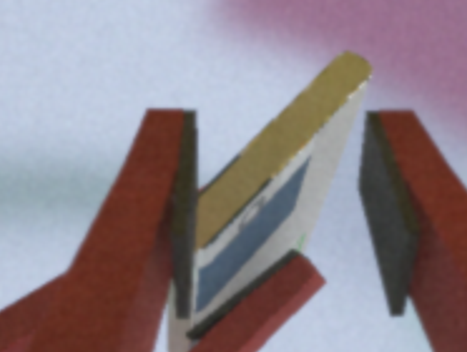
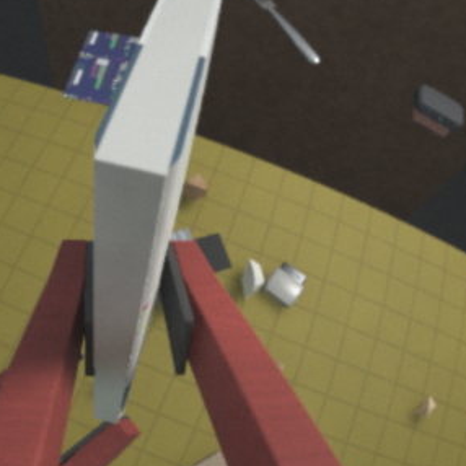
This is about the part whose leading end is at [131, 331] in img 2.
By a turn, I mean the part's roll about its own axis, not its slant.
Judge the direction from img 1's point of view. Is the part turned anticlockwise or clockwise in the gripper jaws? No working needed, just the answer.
anticlockwise
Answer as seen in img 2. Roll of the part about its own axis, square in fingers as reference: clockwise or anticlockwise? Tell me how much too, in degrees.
clockwise, 17°
